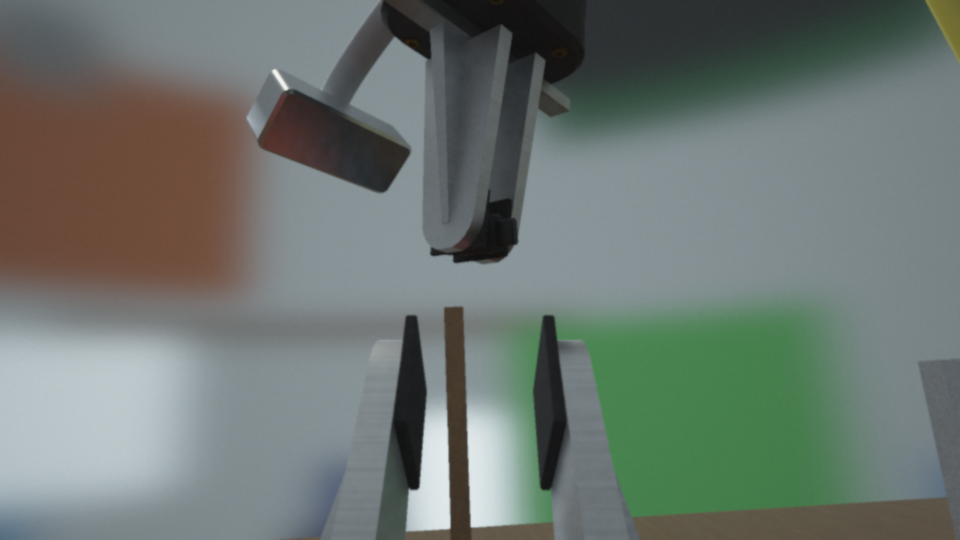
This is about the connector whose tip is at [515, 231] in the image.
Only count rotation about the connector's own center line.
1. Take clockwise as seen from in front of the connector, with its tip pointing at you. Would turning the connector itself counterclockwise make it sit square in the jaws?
No
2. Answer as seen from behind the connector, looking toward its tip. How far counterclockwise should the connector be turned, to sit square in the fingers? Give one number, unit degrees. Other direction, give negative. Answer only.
16.5
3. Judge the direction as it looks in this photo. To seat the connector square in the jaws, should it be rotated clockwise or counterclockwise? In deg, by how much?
Clockwise, 16.5 deg
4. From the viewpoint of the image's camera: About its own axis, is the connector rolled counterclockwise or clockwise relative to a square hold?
Counterclockwise
